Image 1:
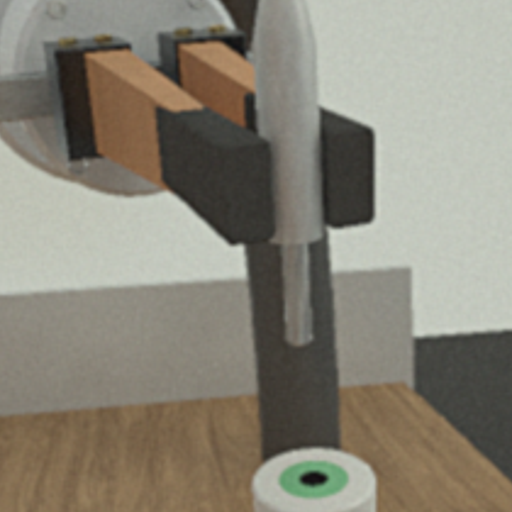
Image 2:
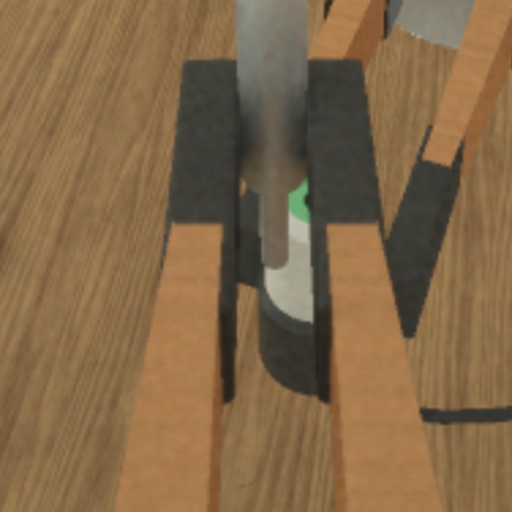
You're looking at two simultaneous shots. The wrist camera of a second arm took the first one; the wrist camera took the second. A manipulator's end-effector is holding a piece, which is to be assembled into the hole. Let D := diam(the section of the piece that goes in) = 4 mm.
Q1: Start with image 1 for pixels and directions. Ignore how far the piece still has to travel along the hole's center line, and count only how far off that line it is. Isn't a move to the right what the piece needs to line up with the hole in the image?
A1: Yes

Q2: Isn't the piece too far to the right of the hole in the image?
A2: No

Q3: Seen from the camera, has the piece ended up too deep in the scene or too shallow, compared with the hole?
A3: Too deep

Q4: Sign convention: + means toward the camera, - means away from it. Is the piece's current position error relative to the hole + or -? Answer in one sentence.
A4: The error is -.
